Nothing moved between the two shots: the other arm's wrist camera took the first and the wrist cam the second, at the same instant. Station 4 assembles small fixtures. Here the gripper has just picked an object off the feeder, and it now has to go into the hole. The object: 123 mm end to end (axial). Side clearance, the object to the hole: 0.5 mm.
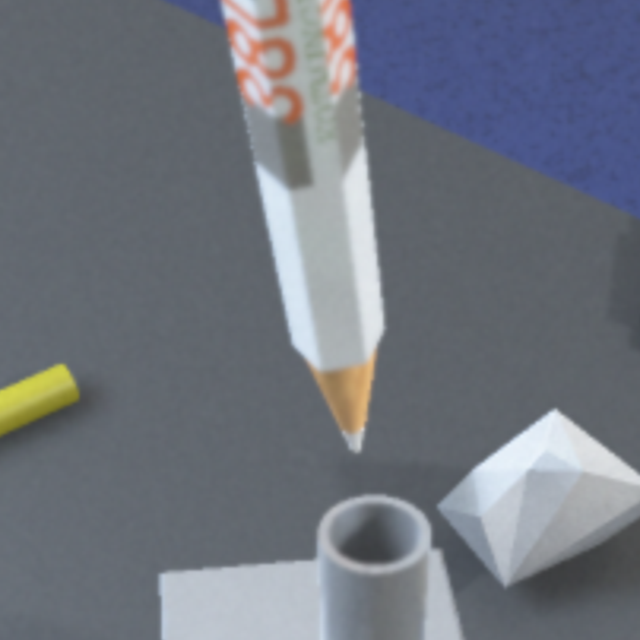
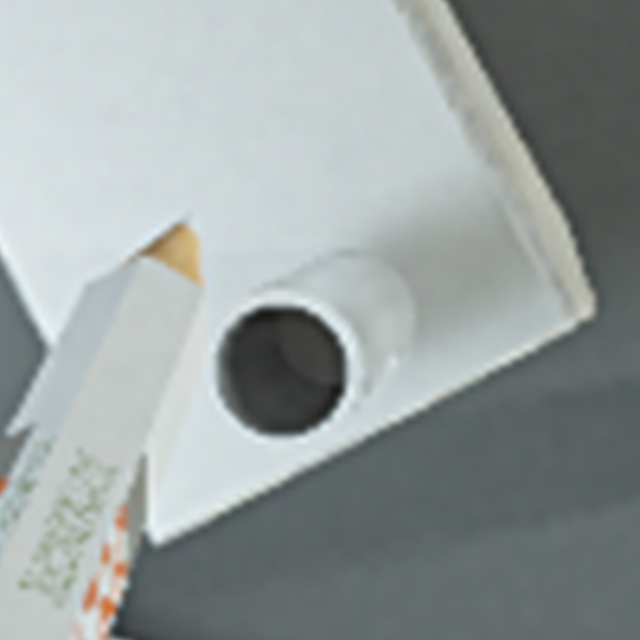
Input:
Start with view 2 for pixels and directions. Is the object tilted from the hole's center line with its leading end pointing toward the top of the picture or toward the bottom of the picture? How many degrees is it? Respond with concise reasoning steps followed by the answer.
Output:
Leading end at (191, 219)
50 mm back along its center line: (81, 468)
If it were straight, that would be at (66, 253)
The difference has a component of 218.1 px toward the bottom of the picture
At about 14.94 px/mm, that's 218.1 / 14.94 = 14.6 mm
Its rear end leans asin(14.6 / 50) = 17° that way, so its leading end points toward the top of the picture
Final answer: Up, 17 deg

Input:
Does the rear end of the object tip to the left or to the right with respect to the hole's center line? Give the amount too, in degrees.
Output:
0 deg

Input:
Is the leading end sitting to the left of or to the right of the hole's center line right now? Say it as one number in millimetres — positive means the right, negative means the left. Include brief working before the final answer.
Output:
Leading end at (191, 219), hole at (281, 370)
Gap along the axis ≈ 1.4 mm
Pushed straight in, it lands at (194, 218)
Its miss has a component of 86.0 px to the left
Scale that way ≈ 11.46 px/mm
Offset = 86.0 / 11.46 = 7.5 mm
Final answer: -7.5

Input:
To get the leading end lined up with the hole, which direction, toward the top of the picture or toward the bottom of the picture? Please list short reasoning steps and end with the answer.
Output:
Leading end at (191, 219), hole at (281, 370)
Gap along the axis ≈ 1.4 mm
Pushed straight in, it lands at (194, 218)
Its miss has a component of 151.6 px toward the top of the picture
Scale that way ≈ 11.57 px/mm
Offset = 151.6 / 11.57 = 13.1 mm
Final answer: Down

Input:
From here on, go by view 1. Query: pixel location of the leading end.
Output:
(356, 449)

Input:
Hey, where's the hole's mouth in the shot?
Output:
(374, 533)

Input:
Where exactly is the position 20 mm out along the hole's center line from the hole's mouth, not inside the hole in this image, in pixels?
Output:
(377, 405)

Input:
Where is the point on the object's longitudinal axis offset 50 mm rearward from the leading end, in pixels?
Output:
(311, 163)

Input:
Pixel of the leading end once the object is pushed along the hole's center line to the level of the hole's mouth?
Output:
(356, 457)
